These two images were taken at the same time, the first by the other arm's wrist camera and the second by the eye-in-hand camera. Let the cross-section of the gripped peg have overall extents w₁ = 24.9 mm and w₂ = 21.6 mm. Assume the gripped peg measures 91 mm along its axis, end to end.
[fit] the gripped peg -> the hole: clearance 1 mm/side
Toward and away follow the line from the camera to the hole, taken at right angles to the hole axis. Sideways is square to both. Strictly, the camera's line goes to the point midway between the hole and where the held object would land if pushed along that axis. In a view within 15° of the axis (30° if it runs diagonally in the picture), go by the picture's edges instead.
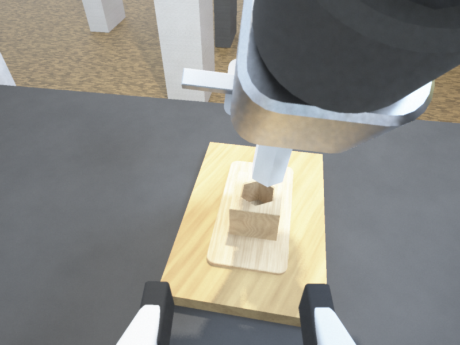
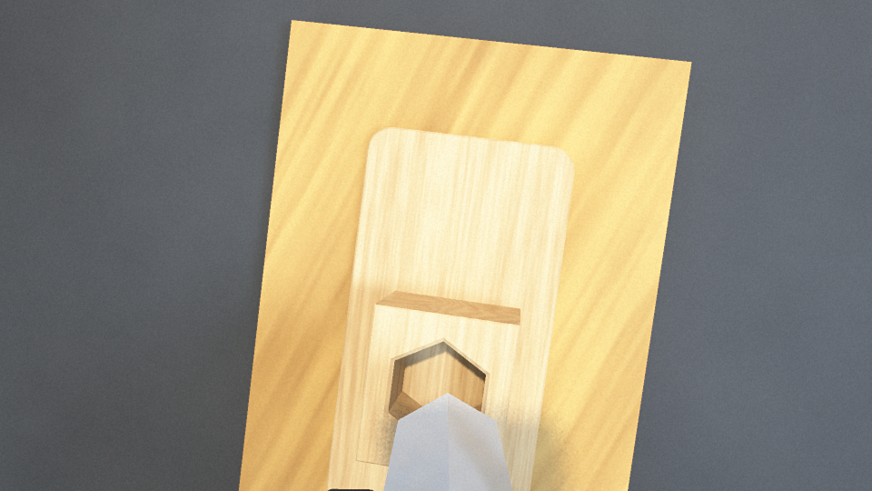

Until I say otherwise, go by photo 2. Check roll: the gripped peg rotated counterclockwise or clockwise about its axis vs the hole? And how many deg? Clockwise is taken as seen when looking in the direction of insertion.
Counterclockwise, 7°
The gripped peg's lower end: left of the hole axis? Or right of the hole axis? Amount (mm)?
Right, 6.9 mm
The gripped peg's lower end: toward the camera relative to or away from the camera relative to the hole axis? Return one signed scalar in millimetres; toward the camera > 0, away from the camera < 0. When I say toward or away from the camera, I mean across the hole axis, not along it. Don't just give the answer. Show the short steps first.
Photo 2: tip at [447, 448], hole at [436, 394]
Photo 1: tip at [267, 174], hole at [257, 191]
Let g be the gap along the axis, d the offset away from photo 2's camera, and s the offset to the right in photo 2
s ≈ 6.9 mm
In photo 2 it looks 9.5 mm out along the axis: 0.27 g + 0.96 d - 0.06 s = 9.5
In photo 1 it looks 12.8 mm out along the axis: 0.69 g - 0.69 d - 0.21 s = 12.8
Solving: g = 24.2 mm, d = 3.5 mm
=> -3.5
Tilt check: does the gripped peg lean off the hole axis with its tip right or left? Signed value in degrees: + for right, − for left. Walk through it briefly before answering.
Tip at [447, 448]
20 mm back along its center line: [447, 483]
If it were straight, that would be at [436, 482]
The difference has a component of 10.6 px right
At about 5.21 px/mm, that's 10.6 / 5.21 = 2.0 mm
Its rear end leans asin(2.0 / 20) = 6° that way, so its tip points left
=> -6
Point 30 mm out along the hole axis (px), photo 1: [260, 162]
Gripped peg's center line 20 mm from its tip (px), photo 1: [272, 152]
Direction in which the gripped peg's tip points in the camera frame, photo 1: [-0.10, 0.72, 0.69]
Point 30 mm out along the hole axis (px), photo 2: [419, 430]
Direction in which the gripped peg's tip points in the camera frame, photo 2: [0.01, -0.06, 1.00]
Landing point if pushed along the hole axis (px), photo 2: [456, 417]
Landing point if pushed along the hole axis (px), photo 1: [264, 197]
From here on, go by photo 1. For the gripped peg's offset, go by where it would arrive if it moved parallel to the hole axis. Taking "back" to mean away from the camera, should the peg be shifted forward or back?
back
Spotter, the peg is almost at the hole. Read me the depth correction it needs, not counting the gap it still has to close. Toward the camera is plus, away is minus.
-5.2 mm
